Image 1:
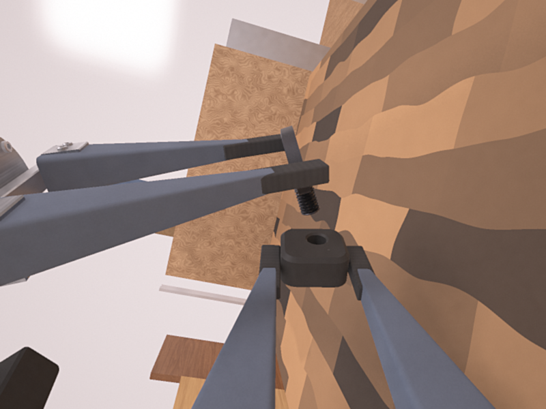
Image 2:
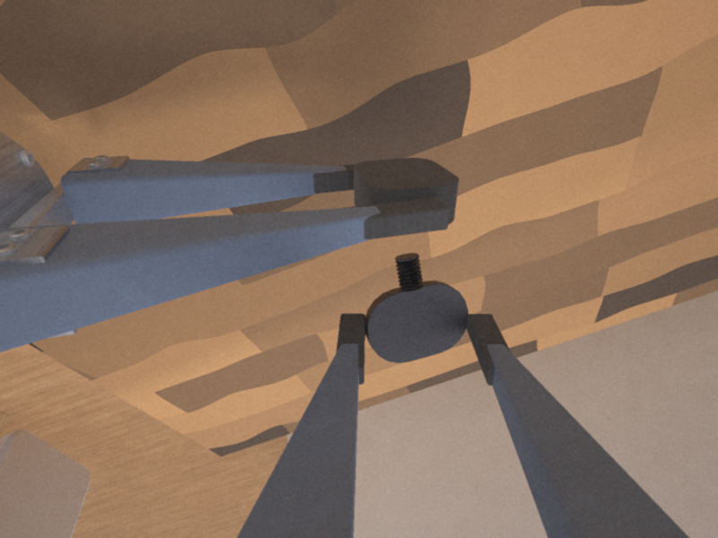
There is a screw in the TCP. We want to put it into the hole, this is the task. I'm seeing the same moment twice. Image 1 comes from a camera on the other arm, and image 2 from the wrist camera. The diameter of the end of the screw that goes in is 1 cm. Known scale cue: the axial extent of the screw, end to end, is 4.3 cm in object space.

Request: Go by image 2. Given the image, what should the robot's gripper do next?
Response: Swing the screw's tail end 12° to the left and 14° further from the camera, pivoting on its tip. Move the screw 4.5 mm further from the camera. Then guide it straight in.
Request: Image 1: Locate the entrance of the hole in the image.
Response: (316, 238)
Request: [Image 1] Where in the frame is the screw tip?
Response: (310, 211)
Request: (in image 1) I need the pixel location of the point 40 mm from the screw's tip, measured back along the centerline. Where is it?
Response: (288, 135)
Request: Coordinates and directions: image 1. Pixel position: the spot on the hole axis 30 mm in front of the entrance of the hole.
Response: (320, 186)
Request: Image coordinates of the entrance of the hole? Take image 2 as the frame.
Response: (408, 212)
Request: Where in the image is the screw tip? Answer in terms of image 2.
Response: (406, 256)
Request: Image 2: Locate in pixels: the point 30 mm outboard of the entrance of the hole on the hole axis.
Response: (404, 278)
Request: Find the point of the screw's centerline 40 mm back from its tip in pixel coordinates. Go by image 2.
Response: (421, 348)
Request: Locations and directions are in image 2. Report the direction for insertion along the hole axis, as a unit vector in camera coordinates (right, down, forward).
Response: [0.00, -0.87, -0.49]
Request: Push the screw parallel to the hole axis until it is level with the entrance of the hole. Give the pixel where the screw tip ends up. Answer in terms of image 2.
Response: (409, 216)
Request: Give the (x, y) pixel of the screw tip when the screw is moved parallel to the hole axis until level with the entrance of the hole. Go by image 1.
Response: (308, 239)
